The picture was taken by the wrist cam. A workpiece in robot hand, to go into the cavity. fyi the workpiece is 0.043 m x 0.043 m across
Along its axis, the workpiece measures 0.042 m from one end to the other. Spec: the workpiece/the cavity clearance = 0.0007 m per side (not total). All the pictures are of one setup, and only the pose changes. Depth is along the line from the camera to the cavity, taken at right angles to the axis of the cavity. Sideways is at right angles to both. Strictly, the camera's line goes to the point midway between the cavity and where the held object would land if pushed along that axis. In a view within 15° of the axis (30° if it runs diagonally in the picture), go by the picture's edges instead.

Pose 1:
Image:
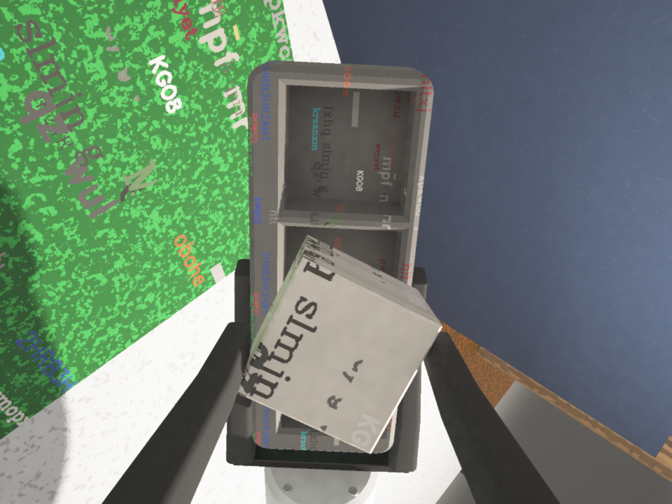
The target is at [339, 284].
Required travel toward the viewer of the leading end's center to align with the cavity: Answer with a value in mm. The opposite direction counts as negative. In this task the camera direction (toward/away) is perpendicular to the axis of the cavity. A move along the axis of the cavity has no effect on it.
2
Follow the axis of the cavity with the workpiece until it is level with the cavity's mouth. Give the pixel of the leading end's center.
[335, 289]

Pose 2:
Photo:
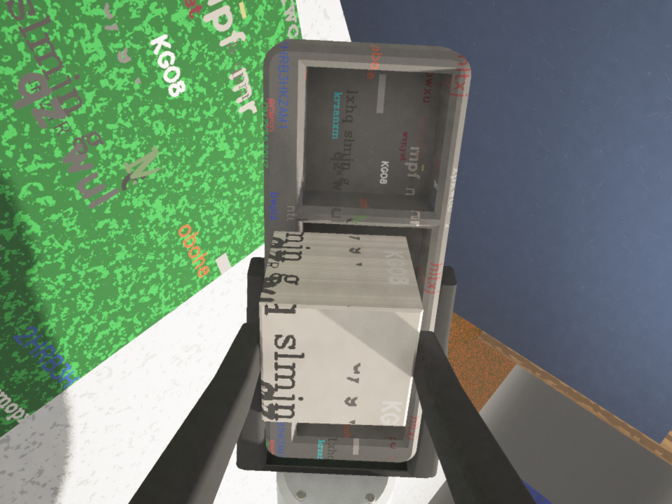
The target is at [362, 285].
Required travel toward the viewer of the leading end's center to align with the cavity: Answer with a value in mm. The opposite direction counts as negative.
-2
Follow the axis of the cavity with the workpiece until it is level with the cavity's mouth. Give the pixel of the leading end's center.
[337, 282]

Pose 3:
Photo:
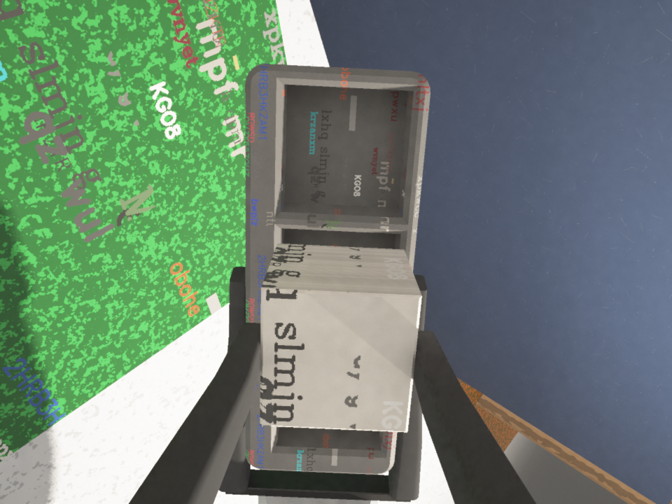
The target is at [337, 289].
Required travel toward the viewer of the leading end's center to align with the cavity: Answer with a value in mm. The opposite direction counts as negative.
0
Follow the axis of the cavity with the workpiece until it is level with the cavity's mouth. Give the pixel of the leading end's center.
[337, 289]

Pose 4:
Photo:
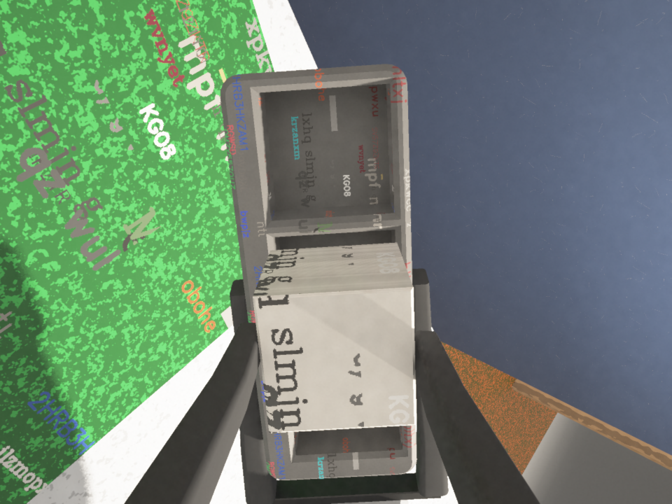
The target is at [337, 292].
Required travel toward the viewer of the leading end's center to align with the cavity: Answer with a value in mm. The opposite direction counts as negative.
0
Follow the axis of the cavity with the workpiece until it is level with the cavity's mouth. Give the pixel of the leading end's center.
[337, 291]

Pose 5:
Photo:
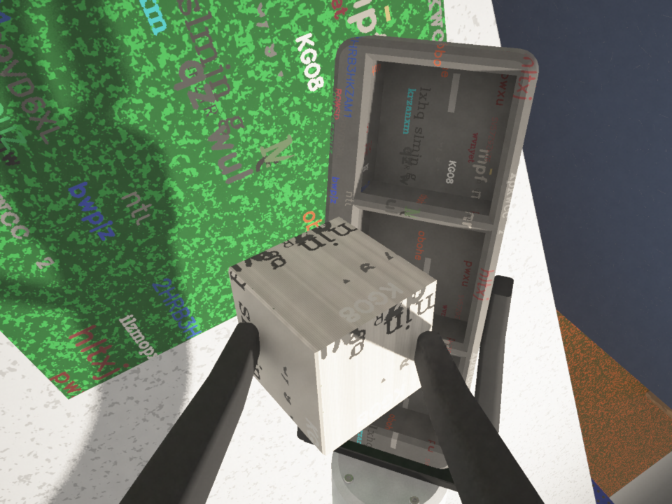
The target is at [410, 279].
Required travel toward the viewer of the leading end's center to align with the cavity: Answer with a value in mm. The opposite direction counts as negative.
-1
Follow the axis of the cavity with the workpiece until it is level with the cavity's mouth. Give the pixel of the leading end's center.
[400, 270]

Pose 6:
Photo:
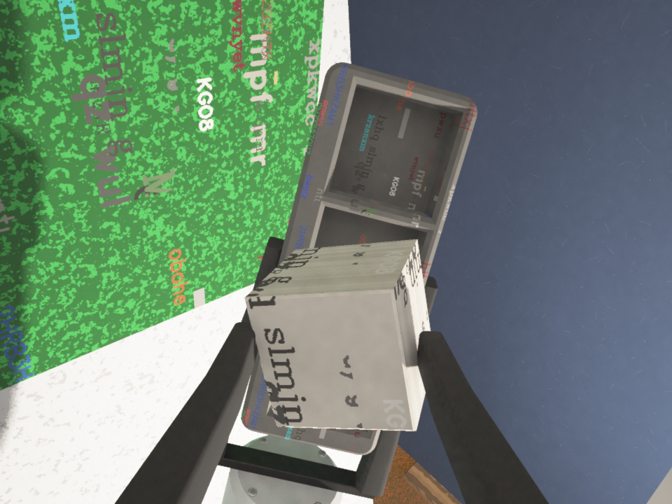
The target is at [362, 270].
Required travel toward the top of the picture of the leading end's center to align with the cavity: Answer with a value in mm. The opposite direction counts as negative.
1
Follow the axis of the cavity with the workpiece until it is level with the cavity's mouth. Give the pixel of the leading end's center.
[357, 273]

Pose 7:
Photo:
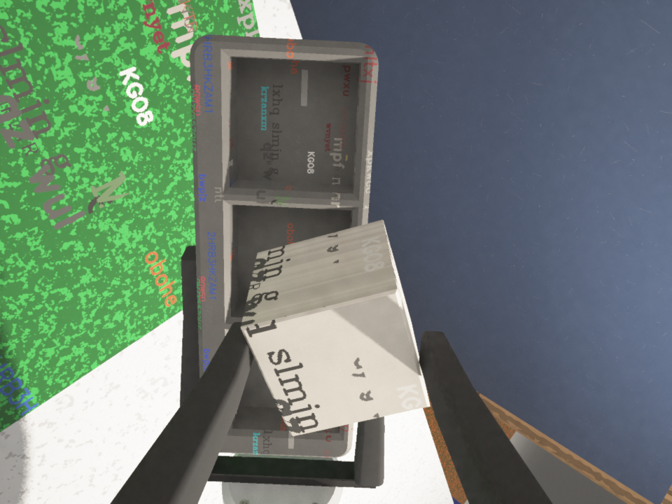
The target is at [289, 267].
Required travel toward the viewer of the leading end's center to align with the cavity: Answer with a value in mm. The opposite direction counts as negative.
0
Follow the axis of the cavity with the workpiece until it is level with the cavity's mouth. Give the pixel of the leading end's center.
[337, 274]

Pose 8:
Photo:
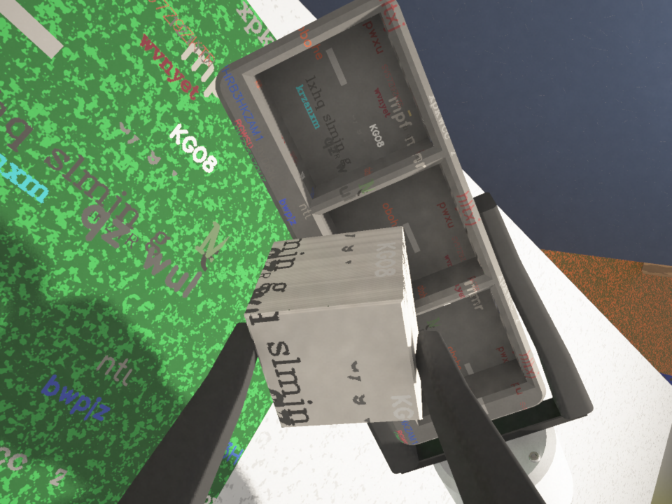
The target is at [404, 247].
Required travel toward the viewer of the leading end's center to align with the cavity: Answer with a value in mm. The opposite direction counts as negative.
10
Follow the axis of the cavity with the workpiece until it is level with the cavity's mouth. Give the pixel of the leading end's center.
[349, 277]
